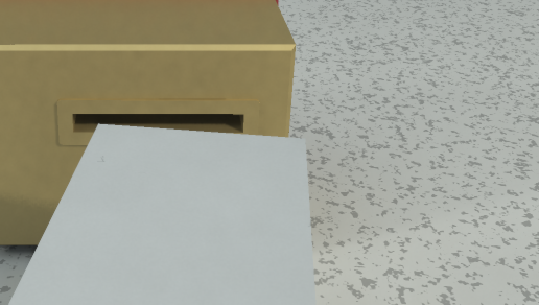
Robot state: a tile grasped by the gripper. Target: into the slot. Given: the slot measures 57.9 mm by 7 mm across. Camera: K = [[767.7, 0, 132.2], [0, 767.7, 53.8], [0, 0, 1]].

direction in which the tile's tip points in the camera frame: [0.18, -0.35, 0.92]

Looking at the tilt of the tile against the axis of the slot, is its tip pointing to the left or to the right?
right
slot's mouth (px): (157, 123)

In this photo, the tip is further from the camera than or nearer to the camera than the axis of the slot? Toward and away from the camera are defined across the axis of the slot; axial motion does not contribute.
nearer

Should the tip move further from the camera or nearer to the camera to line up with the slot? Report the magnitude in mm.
further, 16.9 mm
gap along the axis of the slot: 43.9 mm
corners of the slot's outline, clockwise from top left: (72, 113), (244, 114), (243, 132), (73, 132)
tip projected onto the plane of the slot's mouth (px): (191, 75)
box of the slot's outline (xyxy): [72, 113, 244, 132]
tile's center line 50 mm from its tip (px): (176, 245)
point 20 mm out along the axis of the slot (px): (158, 152)

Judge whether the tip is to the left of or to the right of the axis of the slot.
right
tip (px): (199, 140)

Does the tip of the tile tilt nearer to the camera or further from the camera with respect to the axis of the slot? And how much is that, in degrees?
further, 2°

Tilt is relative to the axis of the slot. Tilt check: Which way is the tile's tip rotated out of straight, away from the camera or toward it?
The tip is rotated 2° away from the camera.
